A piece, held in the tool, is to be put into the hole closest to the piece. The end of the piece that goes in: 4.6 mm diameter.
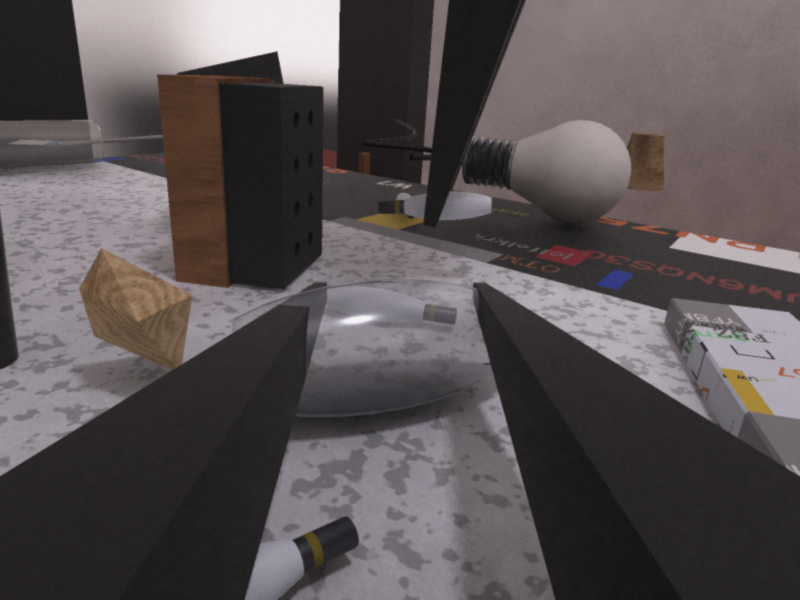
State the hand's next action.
Tilt the piece's tail end 6° toward the bottom of the picture, pivoting on its tip. Shift the piece 0.15 cm nearer to the camera. Then push it straight in.

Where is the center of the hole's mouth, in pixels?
(310, 200)

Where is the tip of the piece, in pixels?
(379, 207)

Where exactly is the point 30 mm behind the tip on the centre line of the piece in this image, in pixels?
(469, 205)

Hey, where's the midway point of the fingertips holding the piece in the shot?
(432, 222)

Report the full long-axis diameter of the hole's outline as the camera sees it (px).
15 px

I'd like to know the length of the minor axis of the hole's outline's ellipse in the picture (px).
5 px

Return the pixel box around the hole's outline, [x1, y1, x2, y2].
[308, 193, 312, 207]

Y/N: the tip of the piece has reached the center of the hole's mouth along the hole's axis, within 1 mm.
no

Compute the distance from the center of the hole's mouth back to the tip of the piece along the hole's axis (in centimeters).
2.35 cm

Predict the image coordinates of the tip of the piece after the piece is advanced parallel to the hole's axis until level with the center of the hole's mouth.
(312, 200)

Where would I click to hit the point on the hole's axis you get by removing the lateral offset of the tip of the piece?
(378, 207)
